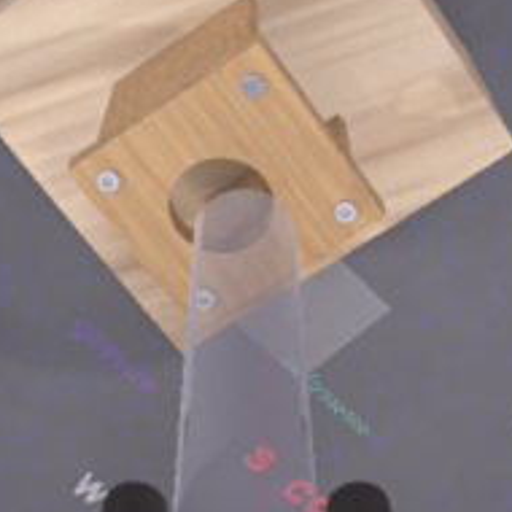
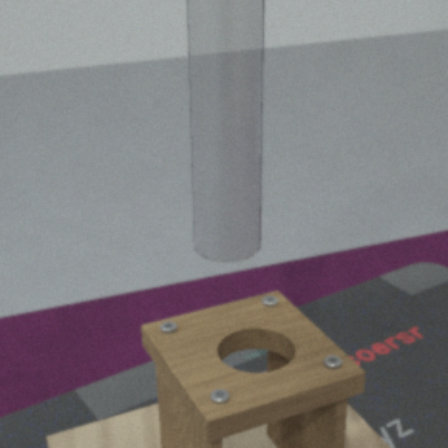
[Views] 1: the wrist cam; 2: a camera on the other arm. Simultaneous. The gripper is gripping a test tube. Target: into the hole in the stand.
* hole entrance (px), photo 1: [221, 206]
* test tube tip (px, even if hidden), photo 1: [244, 231]
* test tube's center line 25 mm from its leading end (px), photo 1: [244, 311]
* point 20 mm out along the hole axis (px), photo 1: [219, 258]
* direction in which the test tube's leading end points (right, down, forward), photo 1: [0.00, -0.35, 0.94]
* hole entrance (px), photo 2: [256, 349]
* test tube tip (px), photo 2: [227, 248]
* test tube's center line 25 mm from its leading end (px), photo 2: [226, 146]
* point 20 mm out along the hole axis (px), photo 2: [256, 277]
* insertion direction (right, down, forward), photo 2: [0.02, 0.89, 0.45]
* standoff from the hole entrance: 25.0 mm
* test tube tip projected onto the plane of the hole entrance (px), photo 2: [228, 337]
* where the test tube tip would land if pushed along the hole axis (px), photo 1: [244, 168]
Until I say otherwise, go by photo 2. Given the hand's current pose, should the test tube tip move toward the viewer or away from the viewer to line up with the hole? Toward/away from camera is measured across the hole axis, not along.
toward
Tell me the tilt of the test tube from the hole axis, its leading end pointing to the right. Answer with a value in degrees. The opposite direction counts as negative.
-1
